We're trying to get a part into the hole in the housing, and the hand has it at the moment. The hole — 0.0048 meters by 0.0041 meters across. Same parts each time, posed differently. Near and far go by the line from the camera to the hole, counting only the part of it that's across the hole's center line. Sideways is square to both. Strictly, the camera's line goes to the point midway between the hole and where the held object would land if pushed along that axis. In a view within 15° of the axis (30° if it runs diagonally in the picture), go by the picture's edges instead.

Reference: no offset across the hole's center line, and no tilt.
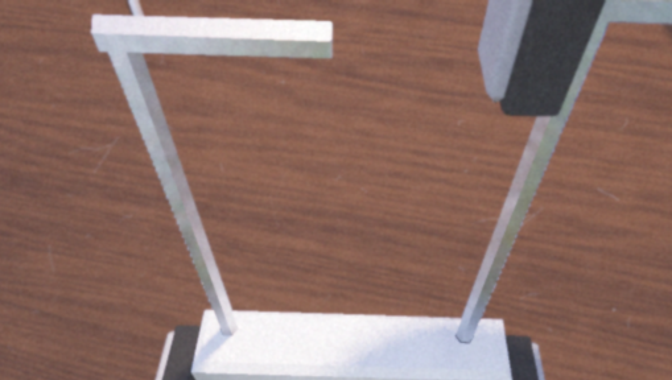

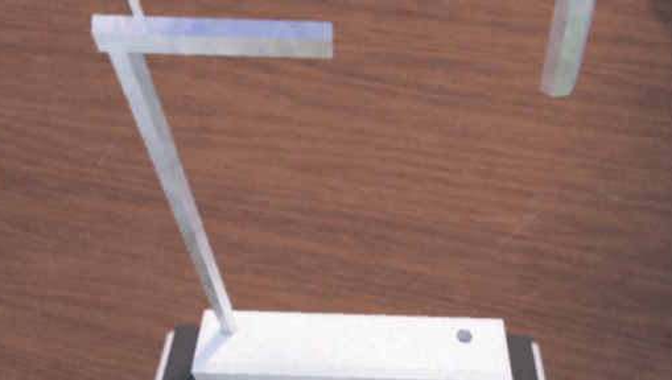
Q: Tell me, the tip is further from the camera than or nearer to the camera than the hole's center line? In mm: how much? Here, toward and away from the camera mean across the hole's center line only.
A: nearer, 2 mm
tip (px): [556, 89]
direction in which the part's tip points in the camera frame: [0.14, 0.54, 0.83]
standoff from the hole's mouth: 66 mm

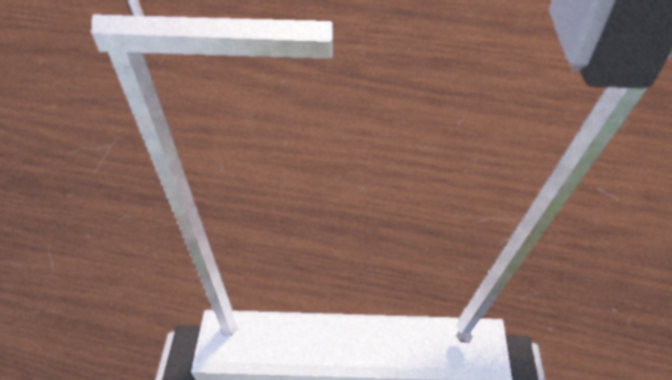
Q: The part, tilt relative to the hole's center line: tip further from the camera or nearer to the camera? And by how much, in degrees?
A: further, 0.3°
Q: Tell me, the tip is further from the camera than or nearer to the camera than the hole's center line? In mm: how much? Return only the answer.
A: nearer, 3 mm
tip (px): [464, 326]
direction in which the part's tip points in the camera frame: [-0.13, 0.49, 0.86]
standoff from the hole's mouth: 9 mm

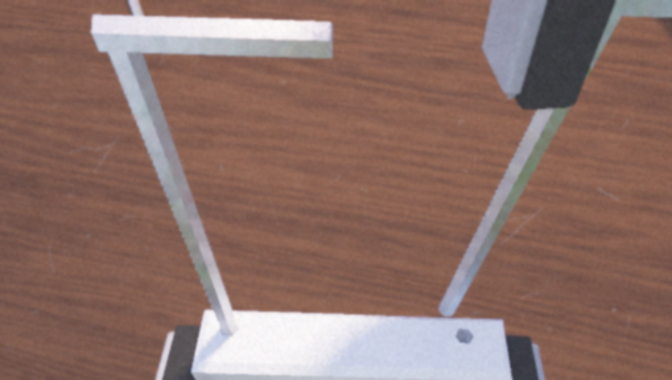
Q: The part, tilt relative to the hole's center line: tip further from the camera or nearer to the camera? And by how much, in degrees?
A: further, 3.1°
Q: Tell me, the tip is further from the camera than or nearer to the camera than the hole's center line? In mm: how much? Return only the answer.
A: further, 5 mm
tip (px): [446, 309]
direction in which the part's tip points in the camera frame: [-0.09, 0.46, 0.88]
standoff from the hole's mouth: 1 mm

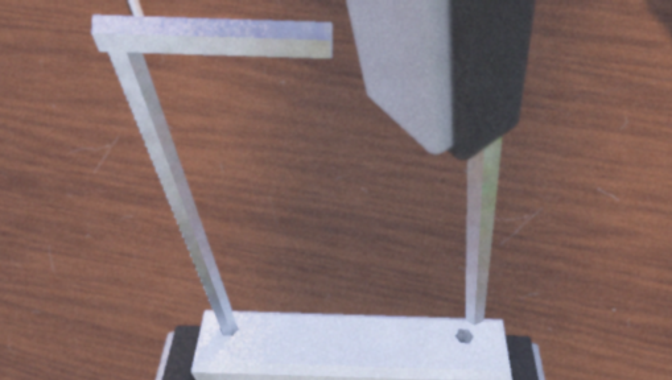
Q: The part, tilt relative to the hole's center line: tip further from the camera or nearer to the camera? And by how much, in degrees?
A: further, 14.2°
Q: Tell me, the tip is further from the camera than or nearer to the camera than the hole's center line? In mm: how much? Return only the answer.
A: nearer, 2 mm
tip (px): [474, 316]
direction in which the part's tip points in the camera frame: [0.20, 0.38, 0.90]
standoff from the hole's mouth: 12 mm

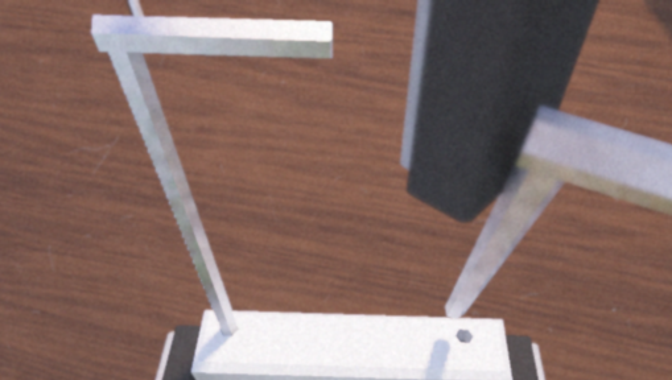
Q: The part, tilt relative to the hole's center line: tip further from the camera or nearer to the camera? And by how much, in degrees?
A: further, 24.7°
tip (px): [454, 310]
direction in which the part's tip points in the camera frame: [0.10, 0.15, 0.98]
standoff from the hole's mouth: 11 mm

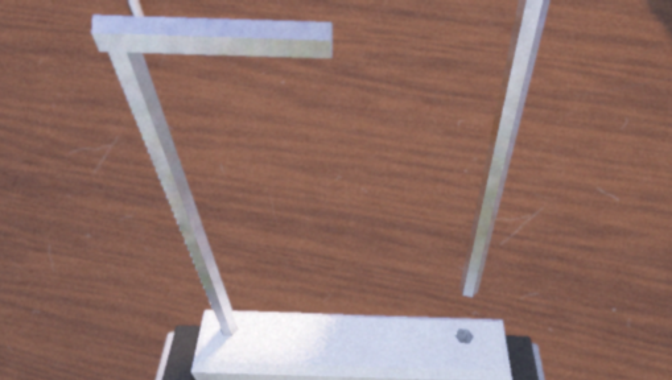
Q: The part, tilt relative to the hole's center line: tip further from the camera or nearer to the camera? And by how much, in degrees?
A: nearer, 6.7°
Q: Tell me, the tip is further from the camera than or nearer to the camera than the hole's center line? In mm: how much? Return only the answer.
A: further, 8 mm
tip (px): [468, 291]
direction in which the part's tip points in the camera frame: [0.02, 0.65, 0.76]
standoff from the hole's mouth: 7 mm

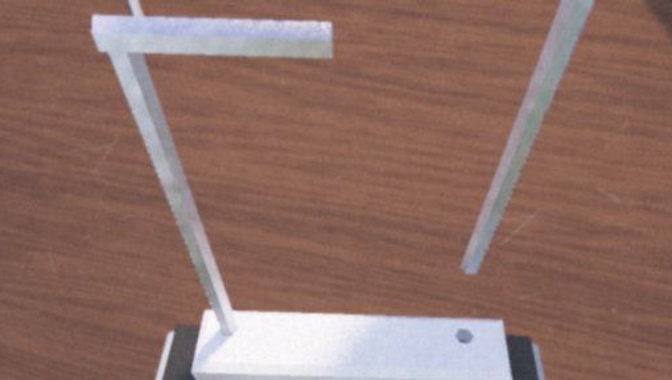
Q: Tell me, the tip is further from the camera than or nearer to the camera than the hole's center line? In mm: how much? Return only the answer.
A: further, 9 mm
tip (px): [469, 267]
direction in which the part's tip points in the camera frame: [-0.05, 0.54, 0.84]
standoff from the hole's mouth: 14 mm
